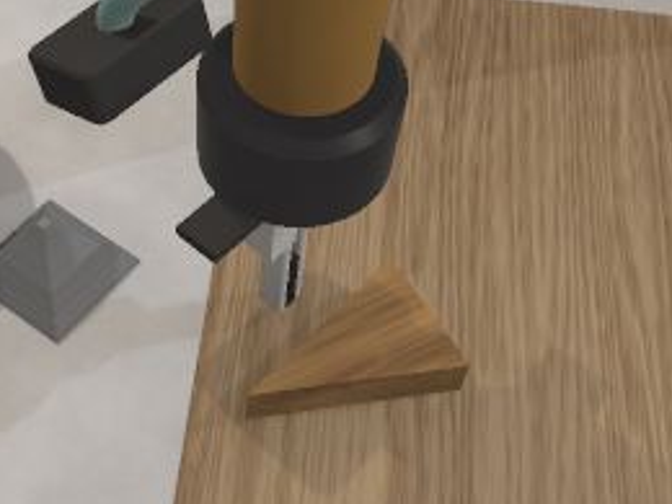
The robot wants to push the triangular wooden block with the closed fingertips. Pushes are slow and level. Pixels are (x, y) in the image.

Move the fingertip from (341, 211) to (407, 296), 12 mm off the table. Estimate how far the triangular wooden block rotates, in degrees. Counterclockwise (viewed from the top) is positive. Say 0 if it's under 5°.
-22
